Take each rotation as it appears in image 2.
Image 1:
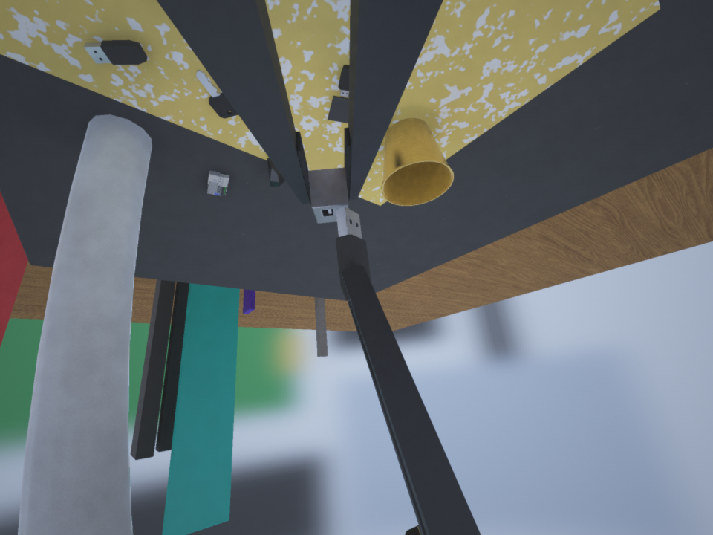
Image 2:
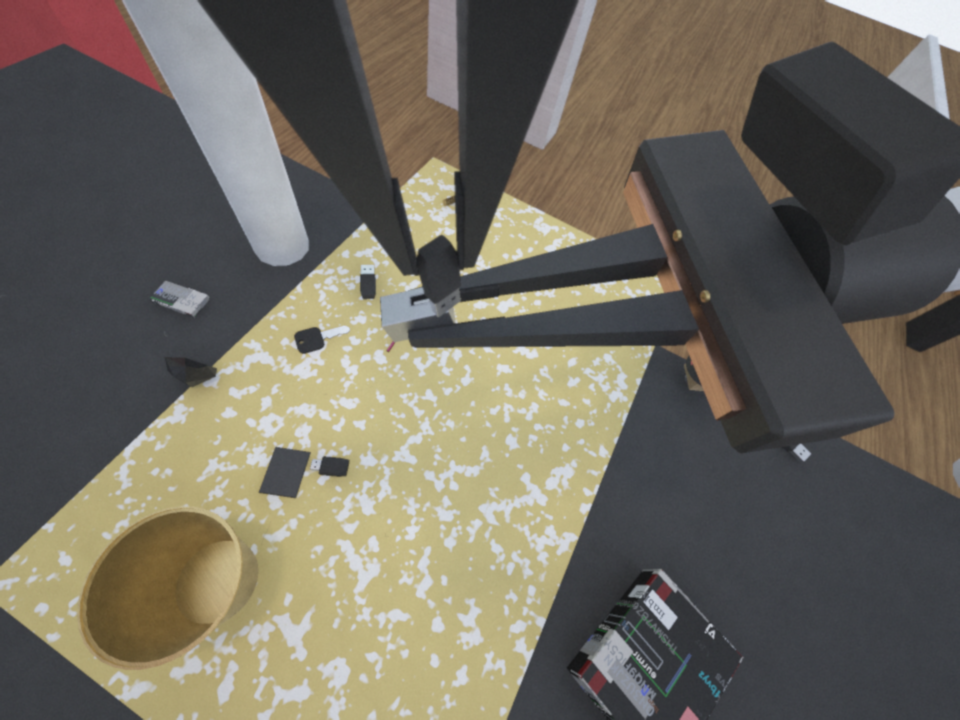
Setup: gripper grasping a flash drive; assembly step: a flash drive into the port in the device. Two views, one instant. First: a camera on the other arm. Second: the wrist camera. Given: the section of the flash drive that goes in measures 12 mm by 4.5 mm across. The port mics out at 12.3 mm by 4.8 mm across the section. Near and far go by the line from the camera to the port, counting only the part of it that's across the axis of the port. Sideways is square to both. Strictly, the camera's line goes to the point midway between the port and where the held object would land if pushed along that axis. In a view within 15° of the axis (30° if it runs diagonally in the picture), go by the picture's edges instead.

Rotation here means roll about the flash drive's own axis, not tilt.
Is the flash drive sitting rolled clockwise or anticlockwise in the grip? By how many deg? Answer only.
anticlockwise, 31.3 deg

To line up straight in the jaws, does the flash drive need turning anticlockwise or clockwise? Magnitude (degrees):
clockwise, 31.3 deg
